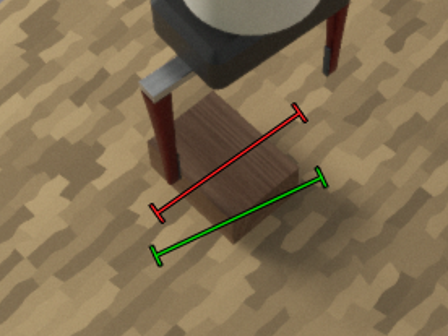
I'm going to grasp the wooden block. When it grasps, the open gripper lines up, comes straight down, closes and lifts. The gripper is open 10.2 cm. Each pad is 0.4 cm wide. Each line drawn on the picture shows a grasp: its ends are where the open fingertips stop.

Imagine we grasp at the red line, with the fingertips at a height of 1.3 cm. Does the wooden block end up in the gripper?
Yes.
